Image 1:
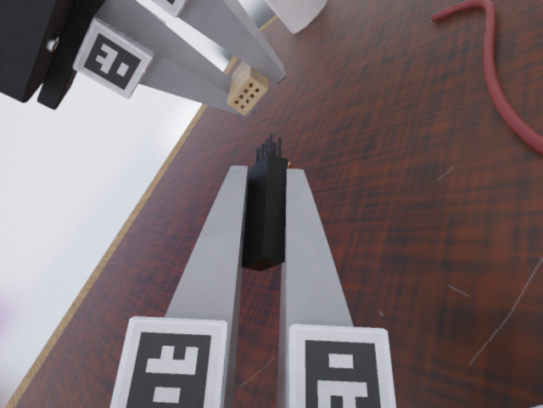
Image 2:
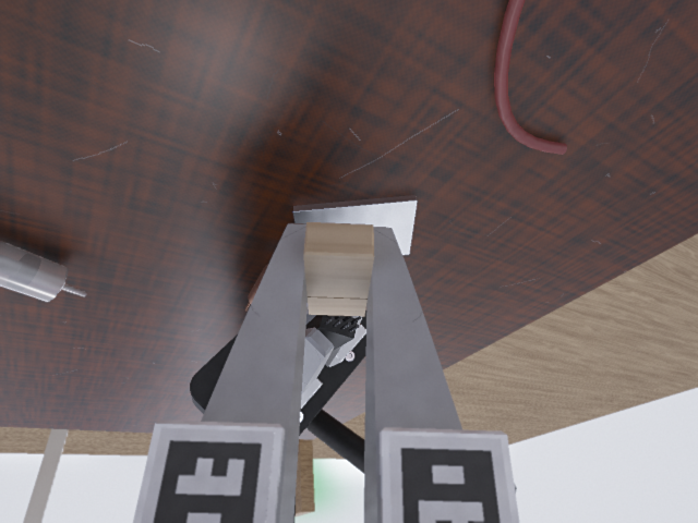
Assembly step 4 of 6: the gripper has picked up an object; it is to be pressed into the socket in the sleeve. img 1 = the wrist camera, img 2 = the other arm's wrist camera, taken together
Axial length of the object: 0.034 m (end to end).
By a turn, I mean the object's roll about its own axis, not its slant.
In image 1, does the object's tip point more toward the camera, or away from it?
away
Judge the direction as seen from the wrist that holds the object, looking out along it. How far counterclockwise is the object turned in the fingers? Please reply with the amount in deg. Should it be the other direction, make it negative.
-28
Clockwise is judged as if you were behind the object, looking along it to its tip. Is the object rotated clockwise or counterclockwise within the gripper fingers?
clockwise
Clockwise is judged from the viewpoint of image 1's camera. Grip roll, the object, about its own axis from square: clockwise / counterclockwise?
clockwise
